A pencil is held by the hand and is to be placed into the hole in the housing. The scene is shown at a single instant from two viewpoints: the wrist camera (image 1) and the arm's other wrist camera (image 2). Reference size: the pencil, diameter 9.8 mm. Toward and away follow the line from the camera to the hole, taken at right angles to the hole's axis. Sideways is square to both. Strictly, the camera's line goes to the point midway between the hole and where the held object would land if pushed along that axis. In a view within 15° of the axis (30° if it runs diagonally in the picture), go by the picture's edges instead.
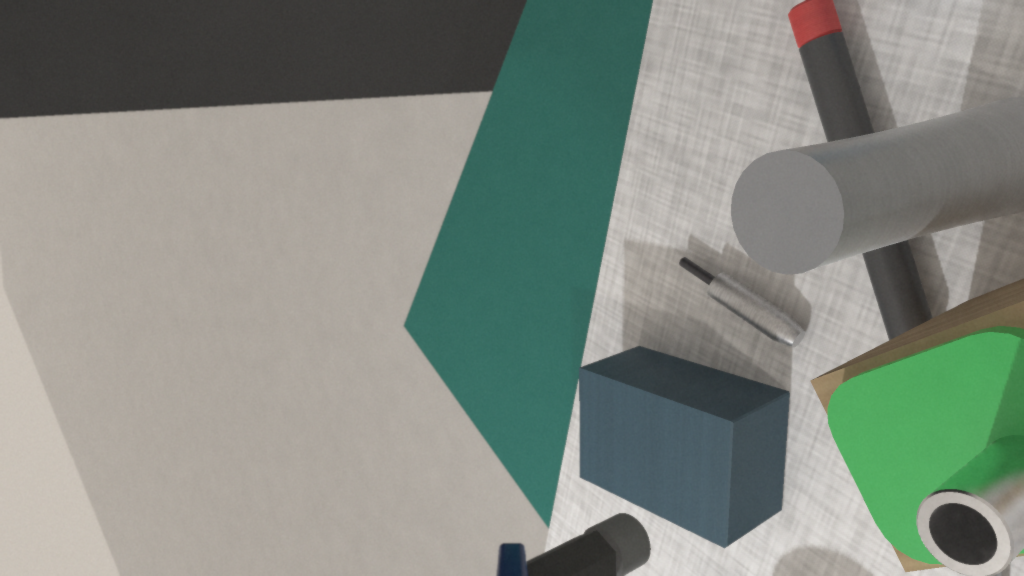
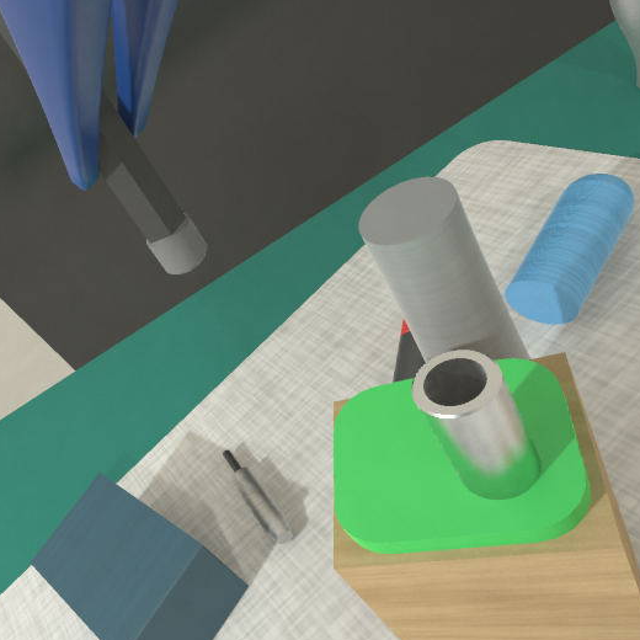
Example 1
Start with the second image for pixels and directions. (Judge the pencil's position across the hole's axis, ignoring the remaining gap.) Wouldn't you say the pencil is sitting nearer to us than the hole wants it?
No

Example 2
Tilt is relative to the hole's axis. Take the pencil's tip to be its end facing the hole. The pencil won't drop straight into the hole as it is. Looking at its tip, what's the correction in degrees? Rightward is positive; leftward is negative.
+2°

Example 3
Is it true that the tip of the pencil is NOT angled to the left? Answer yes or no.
no

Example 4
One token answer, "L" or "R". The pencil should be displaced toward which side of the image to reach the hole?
R
